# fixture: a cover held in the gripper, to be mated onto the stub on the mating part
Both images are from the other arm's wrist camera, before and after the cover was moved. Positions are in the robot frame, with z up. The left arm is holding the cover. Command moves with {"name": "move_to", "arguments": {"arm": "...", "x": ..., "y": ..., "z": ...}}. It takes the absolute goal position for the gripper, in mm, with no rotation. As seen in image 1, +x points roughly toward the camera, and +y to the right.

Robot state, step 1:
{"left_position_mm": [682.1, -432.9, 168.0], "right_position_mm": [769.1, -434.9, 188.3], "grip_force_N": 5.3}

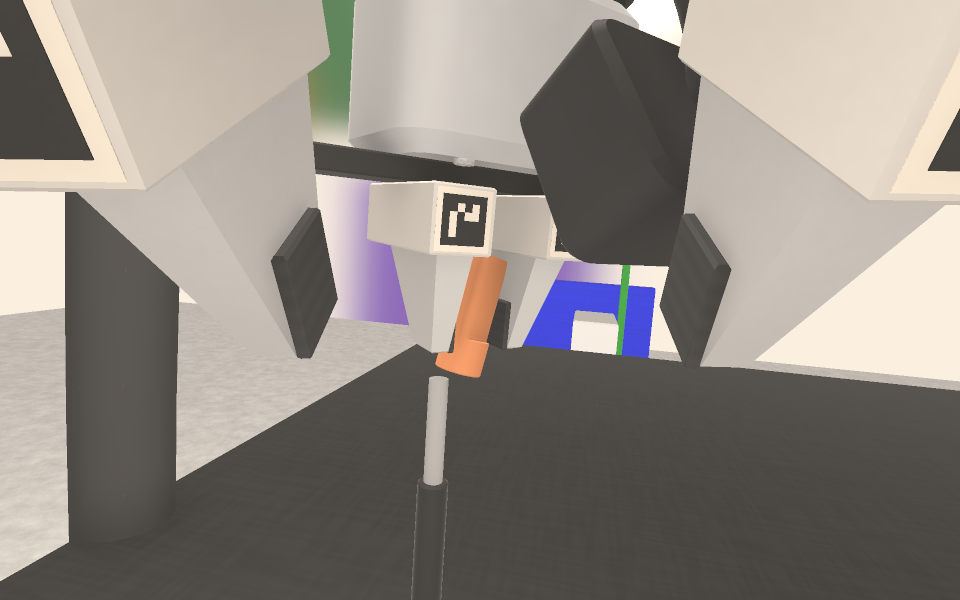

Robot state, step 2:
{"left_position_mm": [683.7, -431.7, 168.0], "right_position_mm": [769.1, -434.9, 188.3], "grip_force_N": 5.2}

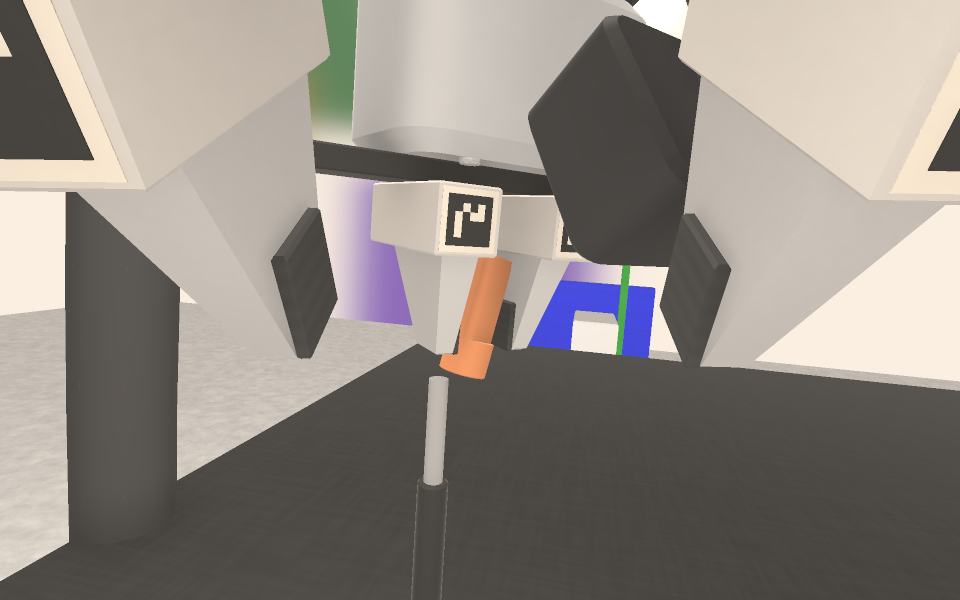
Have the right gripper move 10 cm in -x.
{"name": "move_to", "arguments": {"arm": "right", "x": 669.1, "y": -434.9, "z": 188.3}}
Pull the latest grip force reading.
5.2 N
